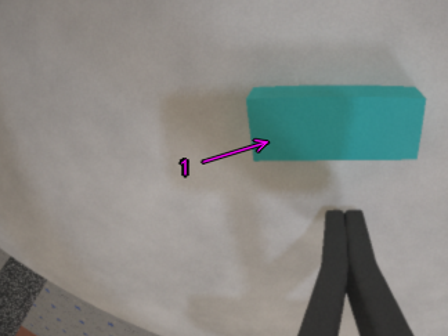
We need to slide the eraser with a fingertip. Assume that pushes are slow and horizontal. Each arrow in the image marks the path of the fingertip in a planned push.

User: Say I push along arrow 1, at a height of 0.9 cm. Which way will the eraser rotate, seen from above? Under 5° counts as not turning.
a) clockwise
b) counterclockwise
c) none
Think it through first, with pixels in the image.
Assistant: The push goes from (203, 161) to (266, 142).
In the image, it goes mostly right.
The center of mass is at (336, 122).
The push's line passes through the center of mass.
Pushing right, through the center of mass, slides it with almost no turn.
Answer: c
